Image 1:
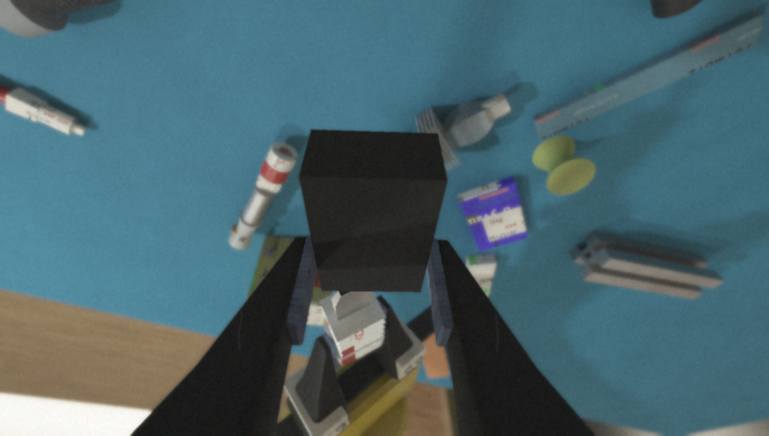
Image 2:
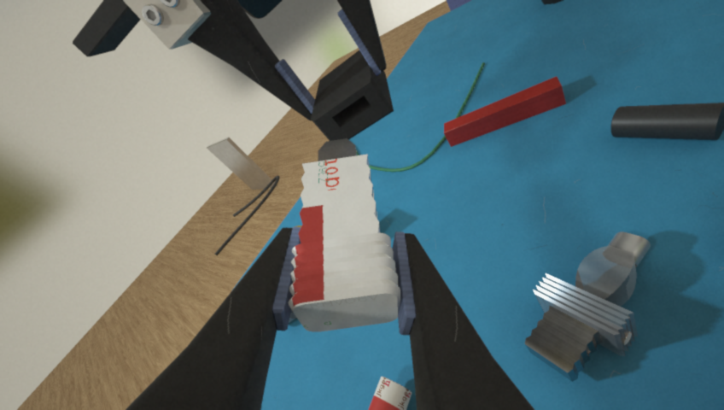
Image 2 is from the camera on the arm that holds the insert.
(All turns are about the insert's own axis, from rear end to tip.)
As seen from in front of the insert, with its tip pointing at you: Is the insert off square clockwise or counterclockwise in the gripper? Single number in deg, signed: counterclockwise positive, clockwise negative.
-9.8
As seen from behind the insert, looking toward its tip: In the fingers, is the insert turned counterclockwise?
Yes
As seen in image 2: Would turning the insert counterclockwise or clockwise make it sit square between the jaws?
Clockwise
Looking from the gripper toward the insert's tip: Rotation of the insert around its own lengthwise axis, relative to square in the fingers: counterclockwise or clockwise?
Counterclockwise
